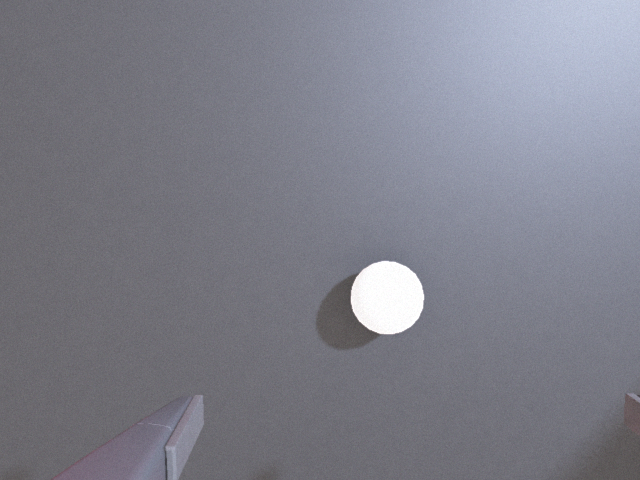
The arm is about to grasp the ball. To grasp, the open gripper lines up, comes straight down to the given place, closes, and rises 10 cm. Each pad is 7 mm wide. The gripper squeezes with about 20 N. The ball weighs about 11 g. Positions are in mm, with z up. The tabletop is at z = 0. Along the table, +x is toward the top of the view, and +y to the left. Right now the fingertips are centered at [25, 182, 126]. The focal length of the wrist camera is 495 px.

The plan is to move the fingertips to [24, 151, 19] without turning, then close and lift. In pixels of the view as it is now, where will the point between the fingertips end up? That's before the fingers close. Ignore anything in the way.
[436, 302]

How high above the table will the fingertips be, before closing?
19 mm

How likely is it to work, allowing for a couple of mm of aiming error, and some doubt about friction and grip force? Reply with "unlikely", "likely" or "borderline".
likely

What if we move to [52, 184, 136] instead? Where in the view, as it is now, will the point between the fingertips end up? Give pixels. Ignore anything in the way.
[415, 310]
